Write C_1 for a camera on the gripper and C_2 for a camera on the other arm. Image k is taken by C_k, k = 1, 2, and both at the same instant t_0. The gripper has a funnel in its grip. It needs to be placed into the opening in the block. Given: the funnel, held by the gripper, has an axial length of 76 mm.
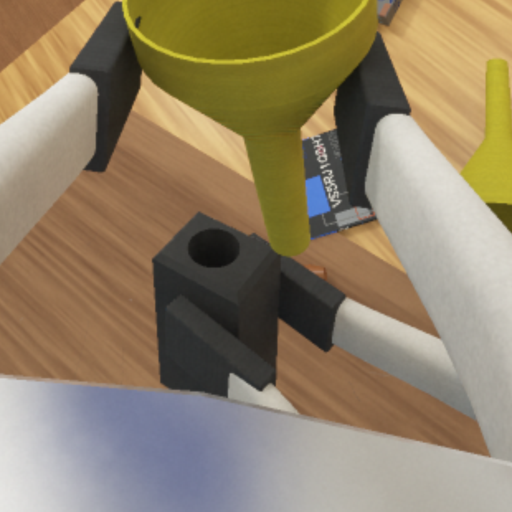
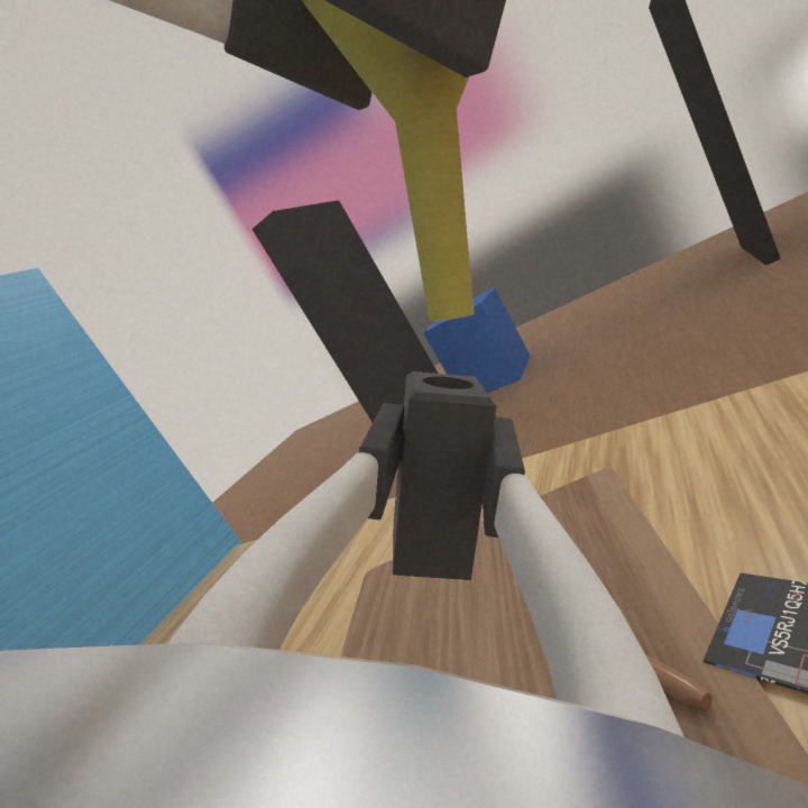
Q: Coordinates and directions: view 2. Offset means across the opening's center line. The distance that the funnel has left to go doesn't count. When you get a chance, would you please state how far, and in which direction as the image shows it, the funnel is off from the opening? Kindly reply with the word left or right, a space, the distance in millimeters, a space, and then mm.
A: left 1.1 mm
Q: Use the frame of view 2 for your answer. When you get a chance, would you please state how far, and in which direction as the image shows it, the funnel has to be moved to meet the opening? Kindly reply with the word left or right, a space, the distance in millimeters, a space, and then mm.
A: right 1.1 mm
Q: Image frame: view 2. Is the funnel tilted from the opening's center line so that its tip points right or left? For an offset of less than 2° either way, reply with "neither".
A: Right
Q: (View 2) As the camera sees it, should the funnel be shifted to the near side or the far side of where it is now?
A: the far side
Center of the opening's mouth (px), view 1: (213, 247)
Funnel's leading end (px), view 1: (289, 238)
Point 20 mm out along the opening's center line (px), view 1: (213, 190)
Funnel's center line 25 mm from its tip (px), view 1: (278, 169)
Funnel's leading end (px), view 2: (451, 316)
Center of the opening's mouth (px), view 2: (448, 382)
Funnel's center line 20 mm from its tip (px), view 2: (438, 219)
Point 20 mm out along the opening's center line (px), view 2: (456, 309)
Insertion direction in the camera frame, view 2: [-0.08, 0.96, 0.28]
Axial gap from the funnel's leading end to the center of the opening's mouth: 20.2 mm
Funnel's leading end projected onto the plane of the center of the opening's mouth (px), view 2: (441, 406)
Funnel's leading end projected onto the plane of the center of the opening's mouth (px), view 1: (286, 299)
